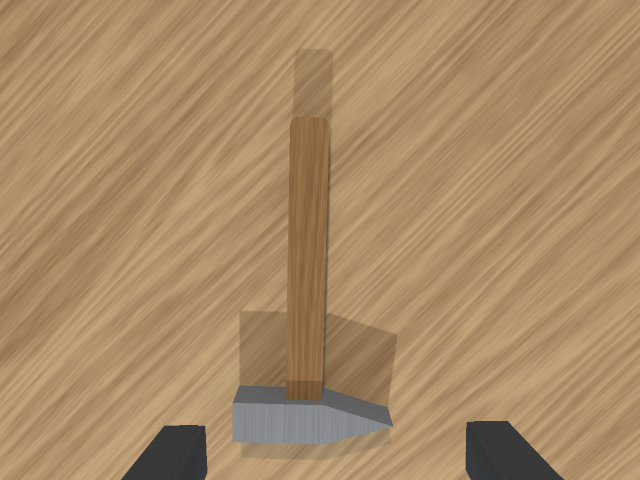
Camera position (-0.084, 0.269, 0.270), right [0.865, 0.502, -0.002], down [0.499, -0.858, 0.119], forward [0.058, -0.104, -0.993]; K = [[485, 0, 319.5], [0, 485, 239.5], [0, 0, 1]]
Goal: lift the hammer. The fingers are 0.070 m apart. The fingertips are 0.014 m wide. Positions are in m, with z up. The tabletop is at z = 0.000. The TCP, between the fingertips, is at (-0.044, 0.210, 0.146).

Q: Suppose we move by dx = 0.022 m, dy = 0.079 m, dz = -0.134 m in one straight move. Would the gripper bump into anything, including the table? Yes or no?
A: No

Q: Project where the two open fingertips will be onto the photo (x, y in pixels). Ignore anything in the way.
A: (372, 209) and (504, 207)

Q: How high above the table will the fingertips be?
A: 0.011 m

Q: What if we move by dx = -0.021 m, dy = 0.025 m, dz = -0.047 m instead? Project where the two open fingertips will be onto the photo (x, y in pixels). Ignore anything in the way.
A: (218, 293) and (414, 290)

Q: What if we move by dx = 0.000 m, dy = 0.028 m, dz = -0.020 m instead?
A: (265, 340) and (494, 336)
